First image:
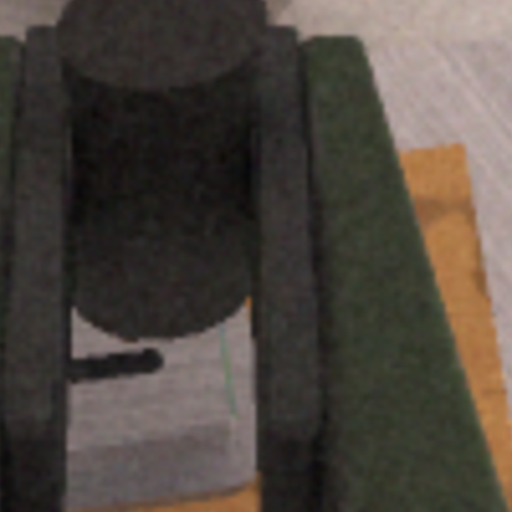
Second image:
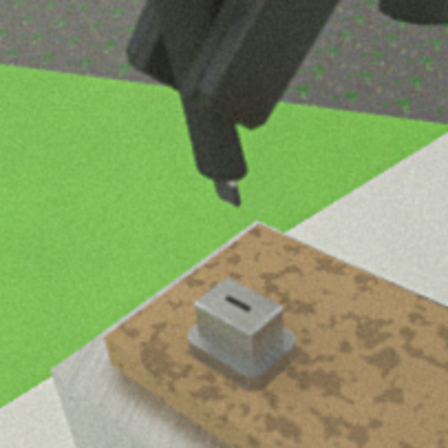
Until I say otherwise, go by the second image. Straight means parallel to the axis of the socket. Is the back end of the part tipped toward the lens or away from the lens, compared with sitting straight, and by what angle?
Toward the lens, 7°
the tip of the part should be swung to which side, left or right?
left
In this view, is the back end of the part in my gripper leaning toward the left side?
Yes
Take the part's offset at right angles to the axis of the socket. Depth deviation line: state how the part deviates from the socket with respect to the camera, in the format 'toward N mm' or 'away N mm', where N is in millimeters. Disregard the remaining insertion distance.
away 2.8 mm
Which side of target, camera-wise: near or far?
Far.
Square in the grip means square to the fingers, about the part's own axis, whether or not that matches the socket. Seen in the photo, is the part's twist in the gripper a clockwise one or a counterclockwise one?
It's a counterclockwise twist.
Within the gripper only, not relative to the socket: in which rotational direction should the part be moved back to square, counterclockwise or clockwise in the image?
Clockwise
